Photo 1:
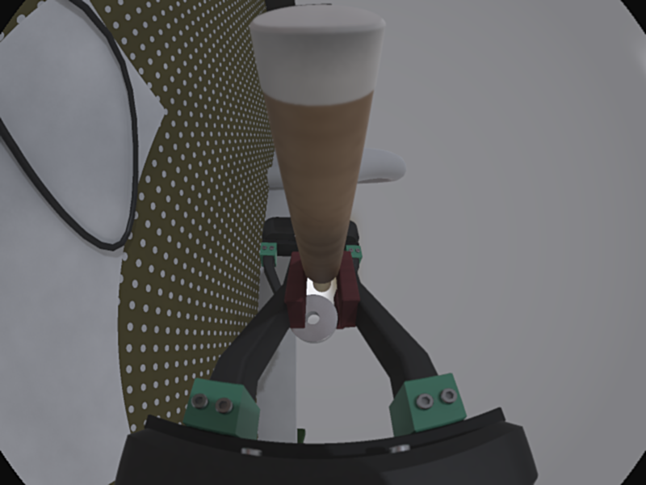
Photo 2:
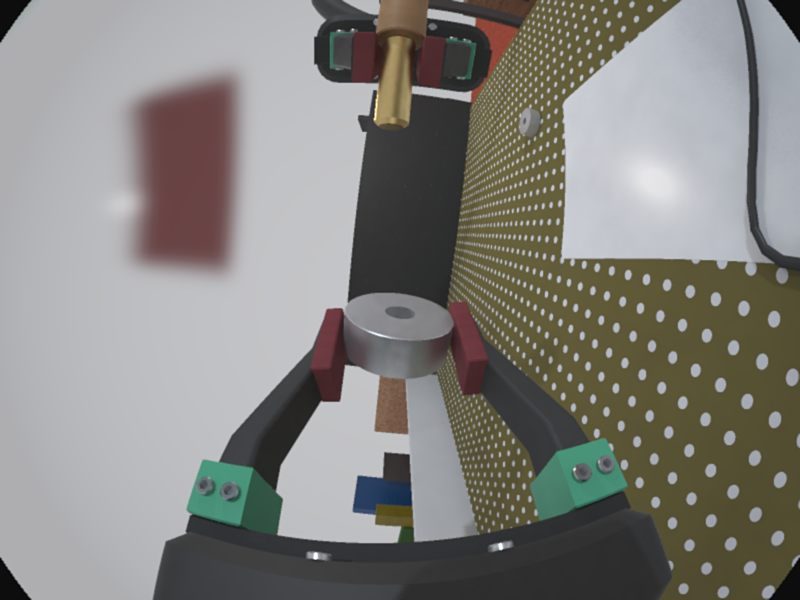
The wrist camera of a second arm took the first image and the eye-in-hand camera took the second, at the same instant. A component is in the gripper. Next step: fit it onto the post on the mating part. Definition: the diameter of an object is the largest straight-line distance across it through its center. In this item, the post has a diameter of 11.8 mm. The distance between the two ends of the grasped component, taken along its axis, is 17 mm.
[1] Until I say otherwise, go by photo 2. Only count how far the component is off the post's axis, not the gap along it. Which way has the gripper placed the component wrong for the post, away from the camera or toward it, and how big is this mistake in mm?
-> Away from the camera, 15 mm.
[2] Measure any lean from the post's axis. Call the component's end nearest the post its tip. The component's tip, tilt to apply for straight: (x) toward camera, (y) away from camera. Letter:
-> y
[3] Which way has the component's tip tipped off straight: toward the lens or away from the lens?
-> Toward the lens, by 5°.
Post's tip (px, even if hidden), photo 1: (321, 284)
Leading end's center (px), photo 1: (312, 317)
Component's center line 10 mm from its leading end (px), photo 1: (313, 319)
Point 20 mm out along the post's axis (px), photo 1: (322, 290)
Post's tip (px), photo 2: (391, 127)
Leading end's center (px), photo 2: (400, 312)
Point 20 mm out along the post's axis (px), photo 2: (386, 182)
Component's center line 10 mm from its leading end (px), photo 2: (397, 333)
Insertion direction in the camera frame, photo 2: [0.08, -0.96, -0.27]
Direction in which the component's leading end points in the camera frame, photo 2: [0.13, -0.92, -0.36]
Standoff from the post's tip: 70 mm
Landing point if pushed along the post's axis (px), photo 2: (414, 139)
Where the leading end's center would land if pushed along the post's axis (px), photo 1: (307, 306)
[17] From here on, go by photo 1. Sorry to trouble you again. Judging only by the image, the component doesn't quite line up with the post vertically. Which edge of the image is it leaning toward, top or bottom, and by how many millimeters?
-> Bottom, 15 mm
